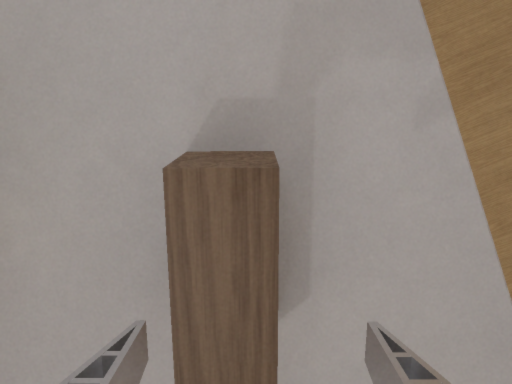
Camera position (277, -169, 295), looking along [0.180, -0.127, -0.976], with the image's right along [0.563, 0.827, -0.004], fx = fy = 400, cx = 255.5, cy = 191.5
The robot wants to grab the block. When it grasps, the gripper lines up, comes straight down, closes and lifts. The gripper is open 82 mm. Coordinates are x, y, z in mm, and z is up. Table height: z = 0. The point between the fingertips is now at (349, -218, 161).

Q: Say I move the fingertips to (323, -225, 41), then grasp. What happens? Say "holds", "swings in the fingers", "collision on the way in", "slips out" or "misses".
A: holds

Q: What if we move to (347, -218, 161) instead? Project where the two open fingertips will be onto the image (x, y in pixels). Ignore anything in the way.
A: (143, 336) and (363, 337)

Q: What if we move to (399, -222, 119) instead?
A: (225, 370) and (389, 371)

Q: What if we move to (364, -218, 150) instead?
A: (177, 353) and (378, 354)

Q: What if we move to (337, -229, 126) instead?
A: (133, 289) and (312, 290)

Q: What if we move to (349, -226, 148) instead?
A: (139, 332) and (340, 333)

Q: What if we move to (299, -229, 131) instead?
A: (73, 226) and (264, 227)

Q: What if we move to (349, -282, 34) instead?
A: (123, 281) and (239, 281)

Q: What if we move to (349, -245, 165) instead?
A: (88, 382) and (307, 383)
